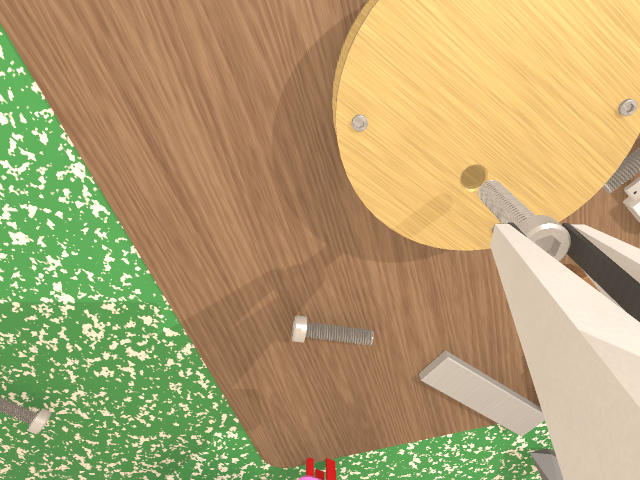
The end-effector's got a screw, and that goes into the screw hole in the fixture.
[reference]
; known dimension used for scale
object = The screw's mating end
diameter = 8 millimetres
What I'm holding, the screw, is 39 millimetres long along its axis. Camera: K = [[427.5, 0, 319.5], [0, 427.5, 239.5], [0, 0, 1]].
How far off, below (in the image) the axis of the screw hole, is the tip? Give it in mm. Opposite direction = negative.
-0.4
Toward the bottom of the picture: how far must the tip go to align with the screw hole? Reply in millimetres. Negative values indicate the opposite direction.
0.4
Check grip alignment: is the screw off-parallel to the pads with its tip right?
Yes
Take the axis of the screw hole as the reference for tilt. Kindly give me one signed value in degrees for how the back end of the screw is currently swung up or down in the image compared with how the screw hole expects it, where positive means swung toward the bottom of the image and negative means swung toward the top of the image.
-2°
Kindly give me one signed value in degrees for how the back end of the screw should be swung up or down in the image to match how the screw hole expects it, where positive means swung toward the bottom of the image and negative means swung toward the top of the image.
+2°
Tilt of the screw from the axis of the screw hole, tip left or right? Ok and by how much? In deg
Right, 1°
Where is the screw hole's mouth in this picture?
(473, 178)
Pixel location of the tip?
(489, 190)
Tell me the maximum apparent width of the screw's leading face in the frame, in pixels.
25 px
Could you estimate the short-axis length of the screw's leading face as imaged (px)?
21 px
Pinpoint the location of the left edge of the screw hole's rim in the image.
(461, 178)
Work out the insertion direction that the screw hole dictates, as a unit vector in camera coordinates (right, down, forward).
[-0.02, -0.48, 0.88]
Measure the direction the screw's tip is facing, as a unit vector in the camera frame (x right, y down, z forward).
[0.00, -0.46, 0.89]
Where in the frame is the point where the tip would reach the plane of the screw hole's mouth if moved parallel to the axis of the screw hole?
(476, 177)
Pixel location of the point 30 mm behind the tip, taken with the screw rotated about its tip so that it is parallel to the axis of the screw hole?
(532, 234)
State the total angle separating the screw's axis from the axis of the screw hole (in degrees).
2°
